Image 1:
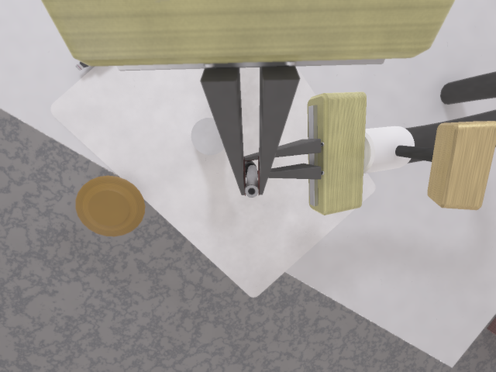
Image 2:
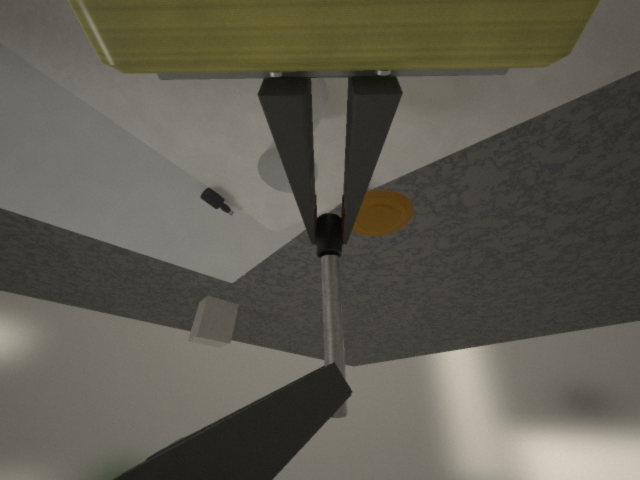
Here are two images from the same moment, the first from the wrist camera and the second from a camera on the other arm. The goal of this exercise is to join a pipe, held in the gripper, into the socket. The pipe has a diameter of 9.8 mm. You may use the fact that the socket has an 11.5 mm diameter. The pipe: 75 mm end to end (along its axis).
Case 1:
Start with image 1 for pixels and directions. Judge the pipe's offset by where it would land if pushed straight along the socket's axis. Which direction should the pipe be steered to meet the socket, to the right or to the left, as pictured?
It should be steered to the left.
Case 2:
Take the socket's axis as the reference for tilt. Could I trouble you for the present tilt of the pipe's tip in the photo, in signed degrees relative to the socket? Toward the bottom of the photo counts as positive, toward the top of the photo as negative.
-3°
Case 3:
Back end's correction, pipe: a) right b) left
a
